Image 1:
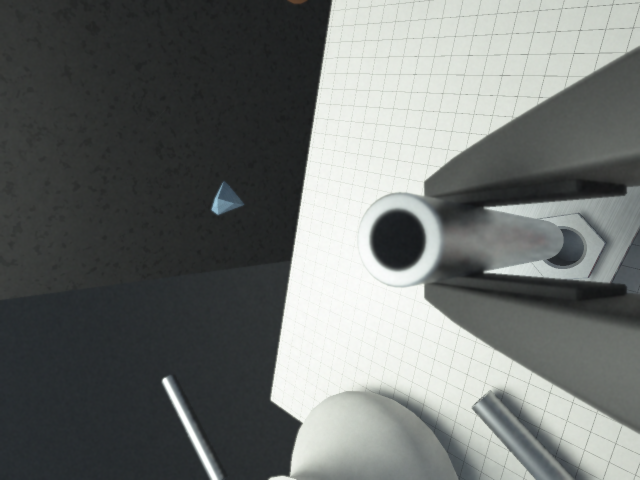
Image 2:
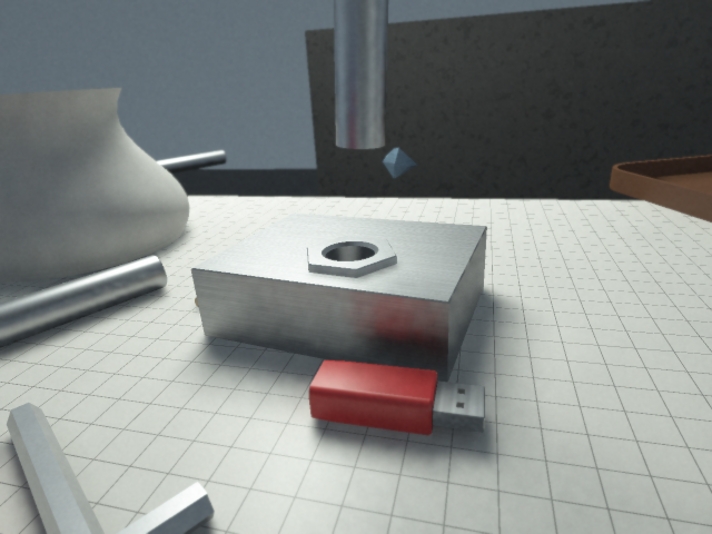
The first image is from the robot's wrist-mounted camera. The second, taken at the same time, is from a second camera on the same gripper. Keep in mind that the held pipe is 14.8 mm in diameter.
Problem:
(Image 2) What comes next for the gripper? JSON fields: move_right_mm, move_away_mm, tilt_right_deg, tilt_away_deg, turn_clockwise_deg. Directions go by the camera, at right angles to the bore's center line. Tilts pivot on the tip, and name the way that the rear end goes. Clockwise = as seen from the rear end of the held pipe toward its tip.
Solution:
{"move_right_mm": -5.2, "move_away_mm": -1.1, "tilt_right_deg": -3, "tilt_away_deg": 2, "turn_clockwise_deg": 0}

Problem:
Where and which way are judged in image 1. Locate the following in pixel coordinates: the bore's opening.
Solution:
(561, 247)

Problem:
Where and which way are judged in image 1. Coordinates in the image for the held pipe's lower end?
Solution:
(540, 240)

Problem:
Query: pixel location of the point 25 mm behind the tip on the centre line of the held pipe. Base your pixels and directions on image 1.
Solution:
(526, 240)

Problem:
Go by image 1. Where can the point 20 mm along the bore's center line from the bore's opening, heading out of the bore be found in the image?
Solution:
(552, 251)

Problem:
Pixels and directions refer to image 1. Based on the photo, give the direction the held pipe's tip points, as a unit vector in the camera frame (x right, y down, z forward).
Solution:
[0.61, 0.00, 0.79]

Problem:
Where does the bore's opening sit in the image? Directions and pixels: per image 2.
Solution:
(349, 250)

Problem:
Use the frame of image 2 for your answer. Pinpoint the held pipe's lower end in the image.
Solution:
(360, 144)

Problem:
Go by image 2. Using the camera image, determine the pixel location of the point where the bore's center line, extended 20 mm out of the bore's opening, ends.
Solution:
(346, 190)

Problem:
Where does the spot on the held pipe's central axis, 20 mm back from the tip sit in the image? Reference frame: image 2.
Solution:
(360, 72)

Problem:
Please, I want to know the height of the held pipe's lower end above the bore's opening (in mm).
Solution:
33

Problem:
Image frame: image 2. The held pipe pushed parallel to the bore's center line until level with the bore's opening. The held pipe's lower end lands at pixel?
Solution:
(365, 248)

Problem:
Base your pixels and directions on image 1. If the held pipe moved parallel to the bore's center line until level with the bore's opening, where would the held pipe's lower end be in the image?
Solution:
(558, 235)

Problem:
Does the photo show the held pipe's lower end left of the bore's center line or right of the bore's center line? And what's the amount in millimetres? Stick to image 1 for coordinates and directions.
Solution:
1 mm left

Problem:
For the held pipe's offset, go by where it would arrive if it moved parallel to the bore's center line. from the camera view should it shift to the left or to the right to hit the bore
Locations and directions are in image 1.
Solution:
to the right
